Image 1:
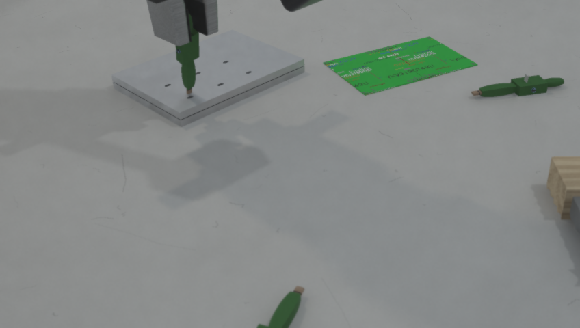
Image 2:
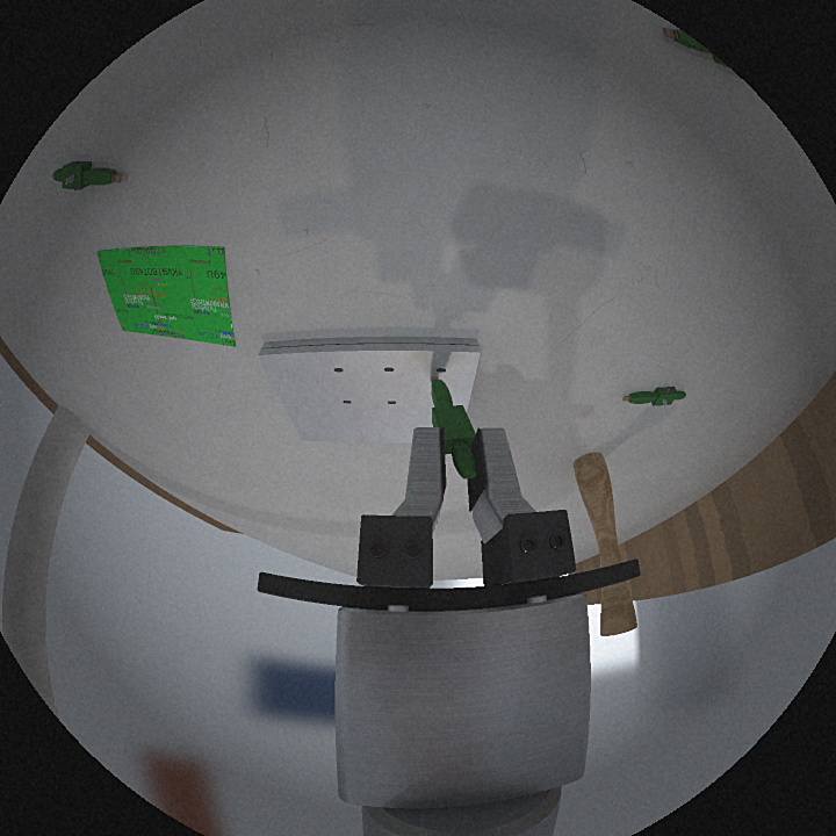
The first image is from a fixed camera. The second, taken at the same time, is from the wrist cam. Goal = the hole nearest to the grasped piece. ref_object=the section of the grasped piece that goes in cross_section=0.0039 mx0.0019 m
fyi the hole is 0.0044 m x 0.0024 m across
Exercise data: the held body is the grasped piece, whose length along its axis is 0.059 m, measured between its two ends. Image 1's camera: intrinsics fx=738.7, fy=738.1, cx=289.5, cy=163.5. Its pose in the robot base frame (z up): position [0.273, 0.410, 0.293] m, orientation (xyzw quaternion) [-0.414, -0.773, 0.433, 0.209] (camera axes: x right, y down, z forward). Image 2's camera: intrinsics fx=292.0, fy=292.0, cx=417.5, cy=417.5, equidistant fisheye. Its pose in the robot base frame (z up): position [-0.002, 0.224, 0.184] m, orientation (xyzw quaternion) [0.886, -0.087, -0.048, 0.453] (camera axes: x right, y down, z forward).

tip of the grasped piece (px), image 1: (189, 92)
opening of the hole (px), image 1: (190, 97)
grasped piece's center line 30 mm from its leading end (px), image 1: (187, 55)
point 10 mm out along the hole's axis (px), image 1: (188, 82)
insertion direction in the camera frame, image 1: [0.04, 0.84, 0.54]
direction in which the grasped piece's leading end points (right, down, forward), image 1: [-0.07, 0.63, 0.77]
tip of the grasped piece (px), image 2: (434, 378)
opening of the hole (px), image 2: (441, 370)
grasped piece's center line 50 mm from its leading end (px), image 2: (462, 454)
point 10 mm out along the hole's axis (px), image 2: (442, 387)
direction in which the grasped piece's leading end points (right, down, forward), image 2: [-0.13, -0.59, 0.80]
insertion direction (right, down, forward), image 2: [0.01, -0.81, 0.59]
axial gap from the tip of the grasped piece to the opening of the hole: 1 mm
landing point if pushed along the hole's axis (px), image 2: (434, 377)
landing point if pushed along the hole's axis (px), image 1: (189, 93)

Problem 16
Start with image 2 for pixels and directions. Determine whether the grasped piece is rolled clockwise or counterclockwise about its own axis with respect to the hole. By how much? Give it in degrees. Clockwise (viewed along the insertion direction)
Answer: Can't tell exactly from this view: somewhere between 20° clockwise and 24° counterclockwise. A closer look or another angle would help.

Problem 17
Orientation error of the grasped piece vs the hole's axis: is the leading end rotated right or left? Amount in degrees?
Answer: left, 9°

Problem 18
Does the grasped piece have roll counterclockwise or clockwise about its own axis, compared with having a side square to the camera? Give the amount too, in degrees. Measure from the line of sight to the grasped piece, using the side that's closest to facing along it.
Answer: Can't tell exactly from this view: probably between 54° clockwise and 10° clockwise. A closer look or another angle would help.

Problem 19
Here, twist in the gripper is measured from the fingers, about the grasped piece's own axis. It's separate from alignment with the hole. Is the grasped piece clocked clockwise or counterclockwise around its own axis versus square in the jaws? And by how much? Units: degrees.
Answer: Hard to tell from this view: somewhere between 6° clockwise and 38° counterclockwise. I'd look again from closer, or from another side.

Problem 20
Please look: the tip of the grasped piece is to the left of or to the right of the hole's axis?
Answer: left

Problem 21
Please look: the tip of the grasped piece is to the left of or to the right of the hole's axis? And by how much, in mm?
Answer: left, 3 mm

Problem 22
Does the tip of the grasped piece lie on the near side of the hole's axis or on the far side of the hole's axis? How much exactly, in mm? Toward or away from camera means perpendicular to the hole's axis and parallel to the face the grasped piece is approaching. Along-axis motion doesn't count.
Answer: far side, 4 mm

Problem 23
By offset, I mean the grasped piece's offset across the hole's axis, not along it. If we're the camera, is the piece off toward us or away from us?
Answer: away from us

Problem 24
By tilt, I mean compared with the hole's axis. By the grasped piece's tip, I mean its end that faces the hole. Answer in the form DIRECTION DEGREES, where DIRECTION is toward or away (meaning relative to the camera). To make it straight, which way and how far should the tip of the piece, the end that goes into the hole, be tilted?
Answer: toward 17

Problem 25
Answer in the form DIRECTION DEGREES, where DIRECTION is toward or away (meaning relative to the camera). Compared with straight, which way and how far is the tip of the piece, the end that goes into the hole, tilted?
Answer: away 17
